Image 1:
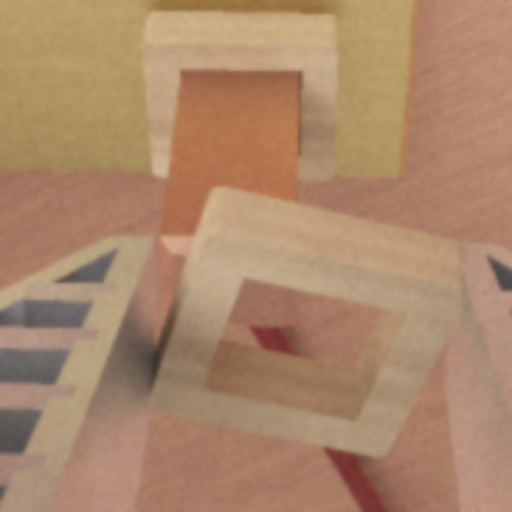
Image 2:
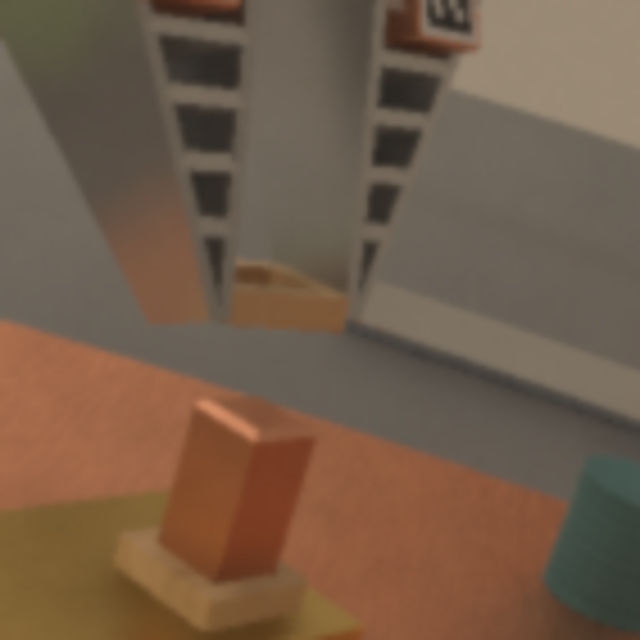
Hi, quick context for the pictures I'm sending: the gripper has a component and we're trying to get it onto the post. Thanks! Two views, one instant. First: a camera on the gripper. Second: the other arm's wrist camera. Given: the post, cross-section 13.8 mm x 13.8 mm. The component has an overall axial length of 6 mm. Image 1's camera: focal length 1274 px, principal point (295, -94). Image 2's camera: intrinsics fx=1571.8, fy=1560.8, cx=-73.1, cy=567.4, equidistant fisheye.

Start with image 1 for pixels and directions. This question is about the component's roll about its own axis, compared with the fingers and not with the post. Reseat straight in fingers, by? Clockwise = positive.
-16°
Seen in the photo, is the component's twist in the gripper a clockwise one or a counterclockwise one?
It's a clockwise twist.
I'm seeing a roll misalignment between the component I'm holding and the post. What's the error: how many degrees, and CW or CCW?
16° CW
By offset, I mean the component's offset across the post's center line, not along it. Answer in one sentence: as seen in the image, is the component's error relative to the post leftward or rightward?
Its error is rightward.
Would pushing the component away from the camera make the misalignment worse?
No
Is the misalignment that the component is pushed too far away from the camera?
No
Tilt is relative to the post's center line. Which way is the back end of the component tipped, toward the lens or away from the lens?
Toward the lens
